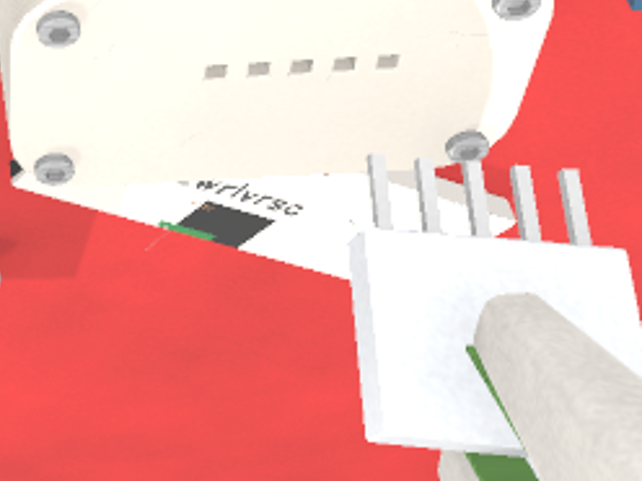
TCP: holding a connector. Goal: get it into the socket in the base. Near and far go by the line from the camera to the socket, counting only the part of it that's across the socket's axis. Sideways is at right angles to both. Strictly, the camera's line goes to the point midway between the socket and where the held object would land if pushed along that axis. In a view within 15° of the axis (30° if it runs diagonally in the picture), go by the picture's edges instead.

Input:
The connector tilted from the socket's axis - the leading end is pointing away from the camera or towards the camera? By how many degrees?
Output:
towards, 15.9°

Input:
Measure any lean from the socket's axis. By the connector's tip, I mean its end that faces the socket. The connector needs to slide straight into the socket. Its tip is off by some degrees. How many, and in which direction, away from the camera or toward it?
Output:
15.9 degrees, toward the camera.
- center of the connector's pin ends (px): (471, 163)
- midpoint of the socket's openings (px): (302, 68)
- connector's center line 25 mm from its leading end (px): (505, 404)
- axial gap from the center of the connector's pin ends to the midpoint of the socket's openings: 15.6 mm
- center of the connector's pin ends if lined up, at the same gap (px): (341, 173)
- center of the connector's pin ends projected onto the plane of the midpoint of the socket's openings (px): (422, 58)
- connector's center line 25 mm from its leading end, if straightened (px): (568, 374)
